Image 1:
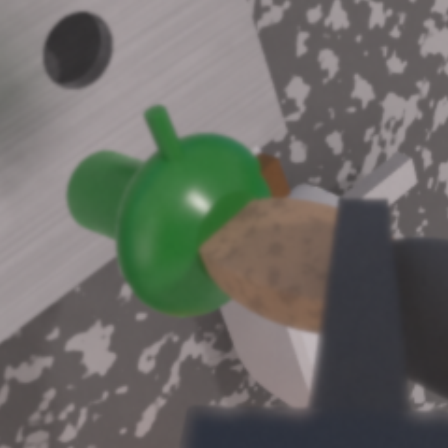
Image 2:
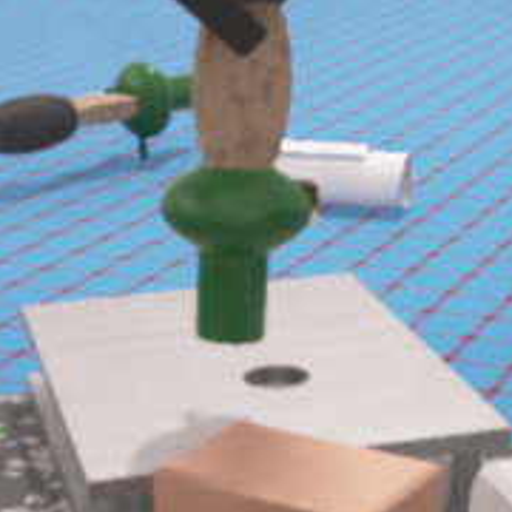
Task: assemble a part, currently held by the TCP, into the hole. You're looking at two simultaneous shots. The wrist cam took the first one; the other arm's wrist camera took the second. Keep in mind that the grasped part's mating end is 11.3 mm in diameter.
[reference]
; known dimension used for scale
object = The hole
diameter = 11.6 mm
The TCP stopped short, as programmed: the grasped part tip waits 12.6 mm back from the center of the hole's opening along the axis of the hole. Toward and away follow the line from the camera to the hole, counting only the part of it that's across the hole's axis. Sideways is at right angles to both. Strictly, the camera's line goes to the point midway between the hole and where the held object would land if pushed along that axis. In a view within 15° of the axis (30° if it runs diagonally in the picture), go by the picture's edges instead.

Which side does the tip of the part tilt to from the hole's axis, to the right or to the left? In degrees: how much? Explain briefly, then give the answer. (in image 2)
Tip at (229, 336)
30 mm back along its center line: (238, 147)
If it were straight, that would be at (221, 150)
The difference has a component of 16.7 px to the right
At about 6.51 px/mm, that's 16.7 / 6.51 = 2.6 mm
Its rear end leans asin(2.6 / 30) = 5° that way, so its tip points to the left
Answer: left, 5 degrees
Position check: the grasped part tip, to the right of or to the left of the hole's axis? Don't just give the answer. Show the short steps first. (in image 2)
Tip at (229, 336), hole at (276, 376)
Gap along the axis ≈ 12.6 mm
Pushed straight in, it lands at (233, 409)
Its miss has a component of 44.0 px to the left
Scale that way ≈ 5.96 px/mm
Offset = 44.0 / 5.96 = 7.4 mm
Answer: left
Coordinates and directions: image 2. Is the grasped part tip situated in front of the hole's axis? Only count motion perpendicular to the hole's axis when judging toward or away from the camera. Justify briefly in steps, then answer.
Image 2: tip at (229, 336), hole at (276, 376)
Image 1: tip at (99, 189), hole at (78, 50)
Let g be the gap along the axis, d the offset away from image 2's camera, and s the offset to the right in image 2
s ≈ -7.4 mm
In image 2 it looks 6.6 mm out along the axis: 0.94 g + 0.35 d = 6.6
In image 1 it looks 16.2 mm across the axis (down is positive): -0.77 d - 0.64 s = 16.2
Solving: g = 12.6 mm, d = -14.9 mm
Answer: yes
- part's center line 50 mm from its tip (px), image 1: (371, 287)
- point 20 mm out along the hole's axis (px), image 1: (160, 88)
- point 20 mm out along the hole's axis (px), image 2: (272, 264)
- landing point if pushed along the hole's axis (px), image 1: (51, 160)
